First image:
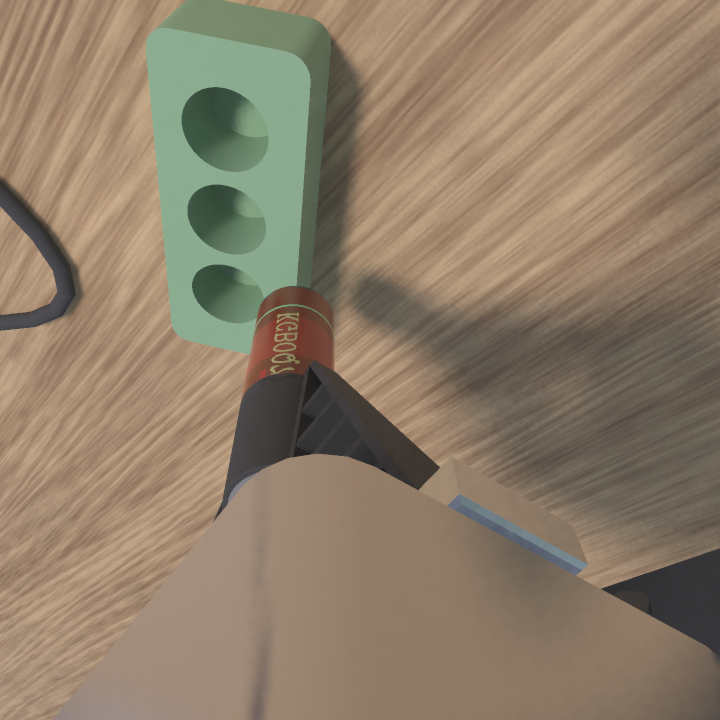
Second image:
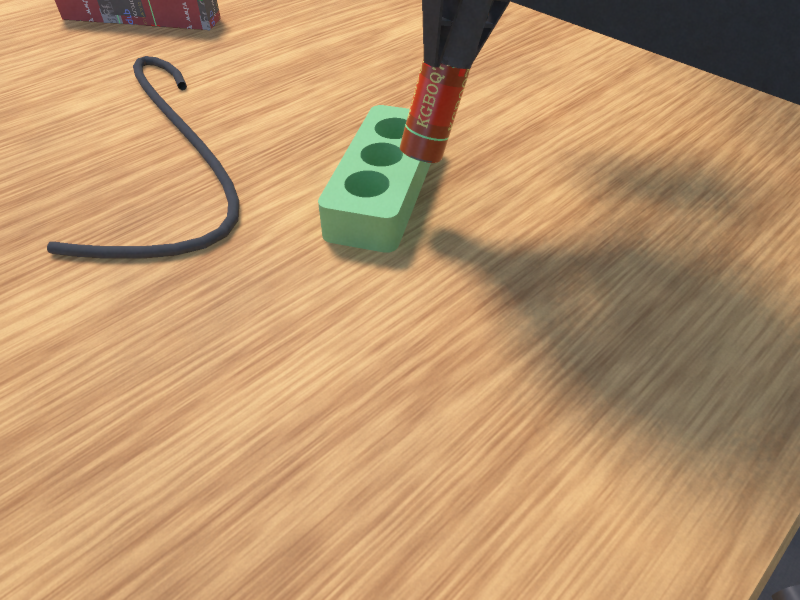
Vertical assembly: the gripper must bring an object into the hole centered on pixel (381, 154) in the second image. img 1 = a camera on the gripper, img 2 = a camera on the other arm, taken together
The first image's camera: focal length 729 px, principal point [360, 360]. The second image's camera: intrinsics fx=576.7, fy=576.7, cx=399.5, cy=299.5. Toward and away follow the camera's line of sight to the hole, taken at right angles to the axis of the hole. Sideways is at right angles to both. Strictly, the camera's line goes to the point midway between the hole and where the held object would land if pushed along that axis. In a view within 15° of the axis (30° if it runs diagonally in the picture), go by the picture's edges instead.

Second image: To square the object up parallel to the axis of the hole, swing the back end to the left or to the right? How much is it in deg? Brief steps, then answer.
Tip at [420, 153]
50 mm back along its center line: [457, 26]
If it were straight, that would be at [425, 30]
The difference has a component of 34.4 px to the right
At about 2.79 px/mm, that's 34.4 / 2.79 = 12.3 mm
Its back end leans asin(12.3 / 50) = 14° that way, so its tip points to the left
Final answer: 14° left
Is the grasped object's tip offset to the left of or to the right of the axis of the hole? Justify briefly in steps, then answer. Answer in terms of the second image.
Tip at [420, 153], hole at [381, 154]
Gap along the axis ≈ 12.9 mm
Pushed straight in, it lands at [419, 179]
Its miss has a component of 38.2 px to the right
Scale that way ≈ 2.26 px/mm
Offset = 38.2 / 2.26 = 16.9 mm
Final answer: right
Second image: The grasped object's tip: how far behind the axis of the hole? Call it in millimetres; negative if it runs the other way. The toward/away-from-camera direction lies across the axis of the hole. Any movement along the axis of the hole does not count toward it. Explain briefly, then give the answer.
The second image: tip at [420, 153], hole at [381, 154]
The first image: tip at [295, 319], hole at [226, 220]
Let g be the gap along the axis, d the offset away from the second image's camera, and s the offset to the right in the second image
s ≈ 16.9 mm
In the second image it looks 0.0 mm out along the axis: 0.84 g + 0.54 d - 0.02 s = 0.0
In the first image it looks 11.6 mm out along the axis: 0.64 g - 0.6 d - 0.49 s = 11.6
Solving: g = 12.9 mm, d = -19.4 mm
Final answer: -19.4
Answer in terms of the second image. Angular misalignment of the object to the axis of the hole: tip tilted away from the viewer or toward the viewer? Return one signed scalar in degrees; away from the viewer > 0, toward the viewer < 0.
-12
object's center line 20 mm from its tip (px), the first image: [291, 364]
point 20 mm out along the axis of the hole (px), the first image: [197, 271]
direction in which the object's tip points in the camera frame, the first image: [-0.03, -0.52, 0.85]
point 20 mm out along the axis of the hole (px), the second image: [380, 113]
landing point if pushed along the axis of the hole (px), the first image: [309, 286]
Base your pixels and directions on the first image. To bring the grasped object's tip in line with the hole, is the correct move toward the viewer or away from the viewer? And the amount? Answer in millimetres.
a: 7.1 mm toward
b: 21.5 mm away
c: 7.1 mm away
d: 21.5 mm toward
a
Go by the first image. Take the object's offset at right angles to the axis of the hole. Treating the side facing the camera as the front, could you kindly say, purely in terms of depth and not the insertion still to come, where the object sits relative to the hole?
Behind it
